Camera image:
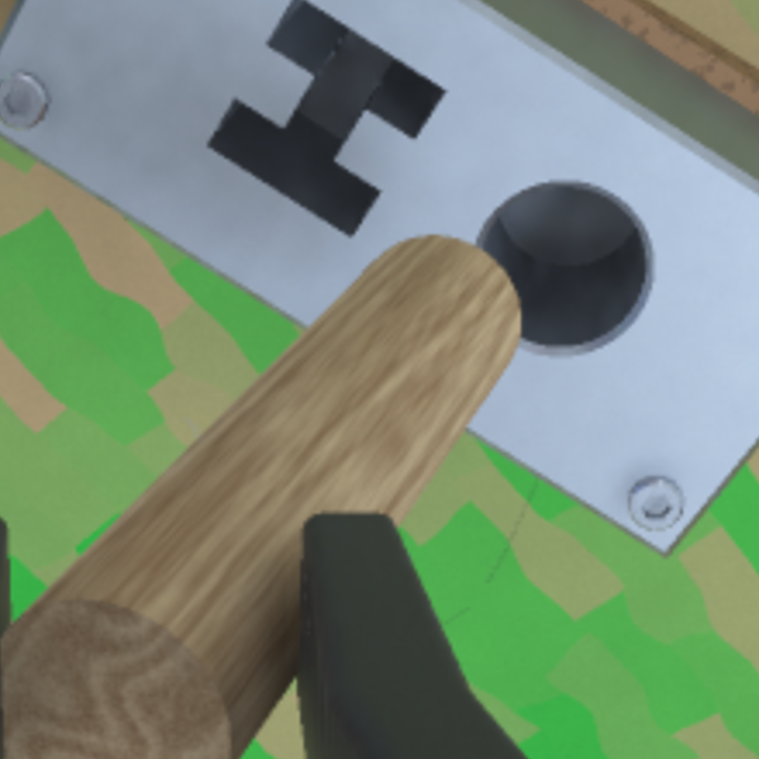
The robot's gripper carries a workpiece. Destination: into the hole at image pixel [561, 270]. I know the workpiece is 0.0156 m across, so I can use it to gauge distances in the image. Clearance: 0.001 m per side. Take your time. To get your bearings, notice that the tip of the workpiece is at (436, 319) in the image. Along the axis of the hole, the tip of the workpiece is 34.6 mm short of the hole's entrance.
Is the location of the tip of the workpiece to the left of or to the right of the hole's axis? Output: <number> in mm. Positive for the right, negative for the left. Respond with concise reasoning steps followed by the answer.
Tip at (436, 319), hole at (561, 270)
Gap along the axis ≈ 34.6 mm
Pushed straight in, it lands at (465, 219)
Its miss has a component of 103.8 px to the left
Scale that way ≈ 9.47 px/mm
Offset = 103.8 / 9.47 = 11.0 mm
=> -11.0
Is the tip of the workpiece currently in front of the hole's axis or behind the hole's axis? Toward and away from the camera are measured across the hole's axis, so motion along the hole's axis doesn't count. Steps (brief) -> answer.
Tip at (436, 319), hole at (561, 270)
Gap along the axis ≈ 34.6 mm
Pushed straight in, it lands at (465, 219)
Its miss has a component of 34.9 px toward the viewer
Scale that way ≈ 9.26 px/mm
Offset = 34.9 / 9.26 = 3.8 mm
=> In front
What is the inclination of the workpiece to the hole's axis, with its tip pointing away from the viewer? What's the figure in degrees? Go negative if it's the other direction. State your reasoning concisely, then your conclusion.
Tip at (436, 319)
50 mm back along its center line: (258, 534)
If it were straight, that would be at (371, 543)
The difference has a component of 16.7 px away from the viewer
At about 13.04 px/mm, that's 16.7 / 13.04 = 1.3 mm
Its back end leans asin(1.3 / 50) = 1° that way, so its tip points toward the viewer
=> -1
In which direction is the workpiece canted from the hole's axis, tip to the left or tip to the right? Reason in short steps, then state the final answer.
Tip at (436, 319)
50 mm back along its center line: (258, 534)
If it were straight, that would be at (371, 543)
The difference has a component of 113.2 px to the left
At about 14.38 px/mm, that's 113.2 / 14.38 = 7.9 mm
Its back end leans asin(7.9 / 50) = 9° that way, so its tip points to the right
=> Right
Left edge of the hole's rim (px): (479, 256)
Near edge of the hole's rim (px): (578, 189)
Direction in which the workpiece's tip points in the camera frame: [0.37, -0.44, 0.82]
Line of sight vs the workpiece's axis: 22°
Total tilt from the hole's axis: 9°
